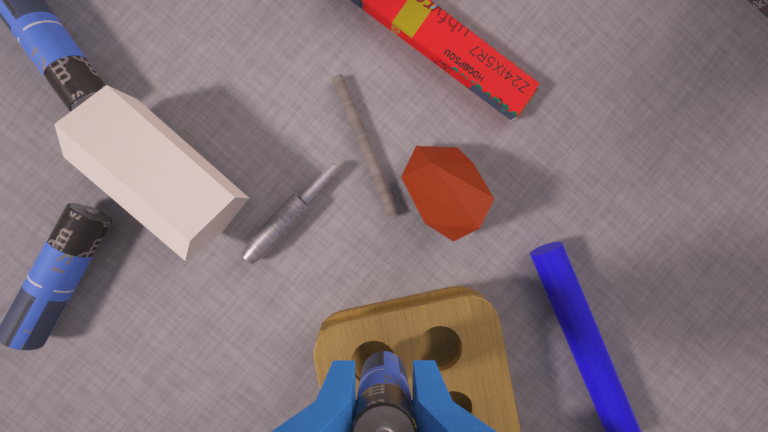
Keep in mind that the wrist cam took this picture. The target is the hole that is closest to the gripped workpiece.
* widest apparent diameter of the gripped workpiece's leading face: 46 px
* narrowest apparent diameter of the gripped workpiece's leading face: 44 px
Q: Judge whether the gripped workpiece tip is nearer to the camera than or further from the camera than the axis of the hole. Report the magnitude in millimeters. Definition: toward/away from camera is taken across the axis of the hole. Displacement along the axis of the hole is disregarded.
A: further, 0.8 mm
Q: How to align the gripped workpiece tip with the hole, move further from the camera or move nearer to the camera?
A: nearer
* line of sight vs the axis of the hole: 21°
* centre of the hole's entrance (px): [373, 363]
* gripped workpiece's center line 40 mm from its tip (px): [383, 420]
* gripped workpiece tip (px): [383, 373]
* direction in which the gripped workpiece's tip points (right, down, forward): [0.00, 0.10, 1.00]
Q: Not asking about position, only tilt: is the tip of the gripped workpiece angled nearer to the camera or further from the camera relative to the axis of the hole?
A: further
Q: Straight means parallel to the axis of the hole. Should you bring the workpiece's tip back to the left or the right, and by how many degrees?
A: The left, 3°
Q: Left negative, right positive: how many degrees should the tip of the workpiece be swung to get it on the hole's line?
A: -3°
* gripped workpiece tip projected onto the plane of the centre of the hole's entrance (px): [382, 364]
